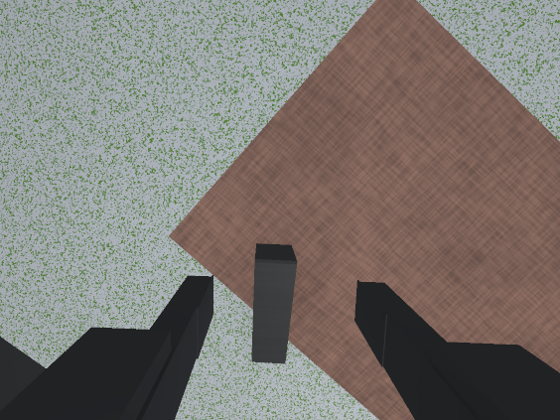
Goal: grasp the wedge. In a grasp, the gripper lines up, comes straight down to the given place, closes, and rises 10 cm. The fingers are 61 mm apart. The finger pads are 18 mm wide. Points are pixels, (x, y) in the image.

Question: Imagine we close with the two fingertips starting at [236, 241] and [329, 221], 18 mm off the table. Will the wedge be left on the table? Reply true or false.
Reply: true
